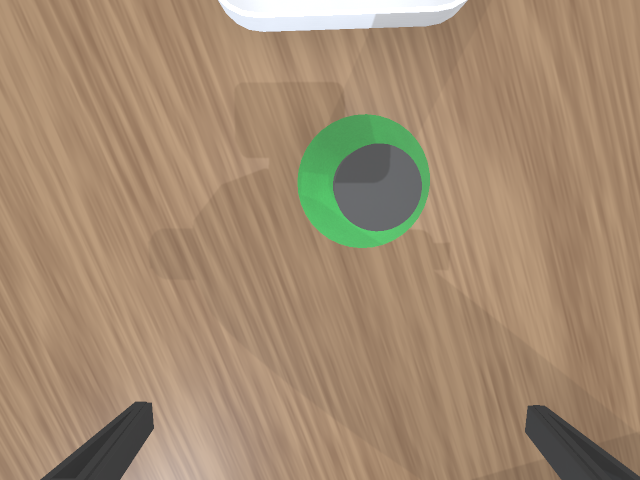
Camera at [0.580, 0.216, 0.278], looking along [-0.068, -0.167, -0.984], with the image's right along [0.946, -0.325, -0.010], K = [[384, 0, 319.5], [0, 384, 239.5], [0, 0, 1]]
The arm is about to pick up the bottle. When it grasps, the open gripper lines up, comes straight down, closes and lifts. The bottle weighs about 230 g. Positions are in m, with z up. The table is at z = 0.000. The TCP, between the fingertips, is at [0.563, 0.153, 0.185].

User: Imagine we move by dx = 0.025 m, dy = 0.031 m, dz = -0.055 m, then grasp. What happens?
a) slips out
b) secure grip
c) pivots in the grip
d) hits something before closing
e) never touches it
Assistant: e
